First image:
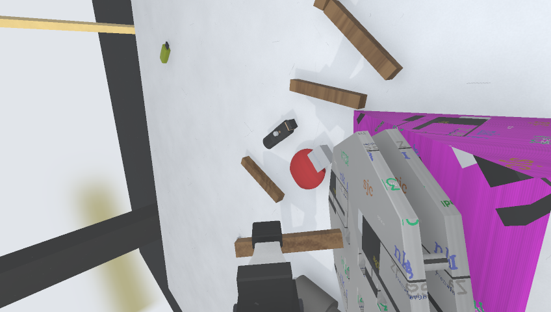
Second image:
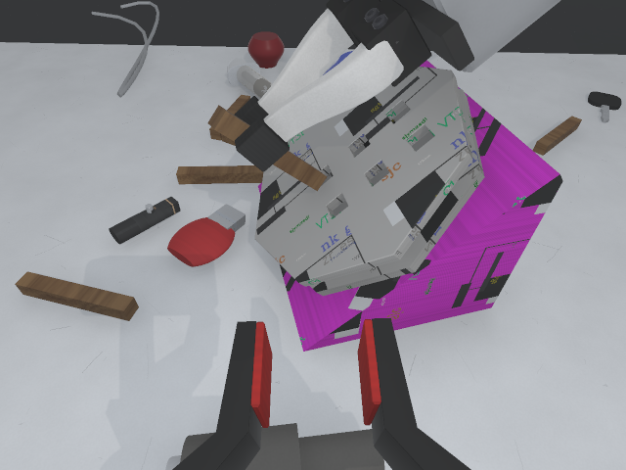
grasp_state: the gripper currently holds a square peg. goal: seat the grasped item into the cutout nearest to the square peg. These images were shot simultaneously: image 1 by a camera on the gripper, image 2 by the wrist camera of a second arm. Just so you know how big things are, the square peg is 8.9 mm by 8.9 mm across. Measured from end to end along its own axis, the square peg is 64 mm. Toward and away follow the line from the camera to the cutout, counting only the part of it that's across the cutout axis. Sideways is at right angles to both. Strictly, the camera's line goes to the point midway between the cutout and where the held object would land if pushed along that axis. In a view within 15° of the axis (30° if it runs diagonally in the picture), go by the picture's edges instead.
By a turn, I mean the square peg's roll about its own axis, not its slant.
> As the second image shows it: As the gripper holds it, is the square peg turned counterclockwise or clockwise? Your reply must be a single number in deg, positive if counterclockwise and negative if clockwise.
16.6
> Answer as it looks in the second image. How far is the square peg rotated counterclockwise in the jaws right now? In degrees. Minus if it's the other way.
16.6
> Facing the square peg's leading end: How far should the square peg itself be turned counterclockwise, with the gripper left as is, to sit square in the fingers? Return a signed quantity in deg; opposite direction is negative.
16.6
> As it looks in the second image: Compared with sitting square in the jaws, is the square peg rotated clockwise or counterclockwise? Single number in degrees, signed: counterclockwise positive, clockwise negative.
16.6
